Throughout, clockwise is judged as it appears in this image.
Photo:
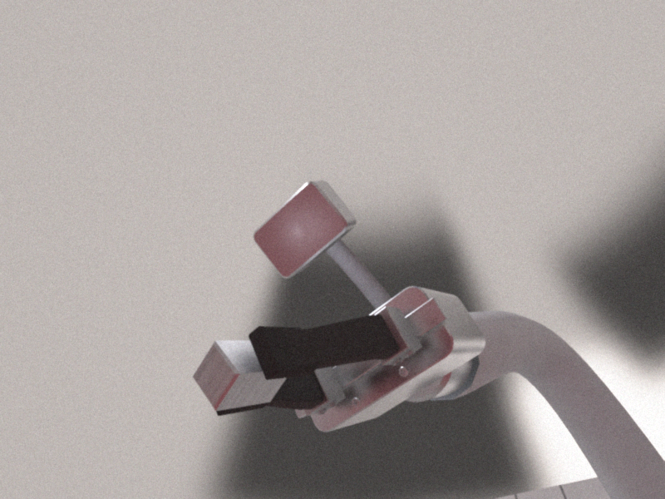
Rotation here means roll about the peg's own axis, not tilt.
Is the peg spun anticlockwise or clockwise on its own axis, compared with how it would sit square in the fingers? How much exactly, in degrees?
19 degrees anticlockwise

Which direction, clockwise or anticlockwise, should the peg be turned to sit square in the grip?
Clockwise
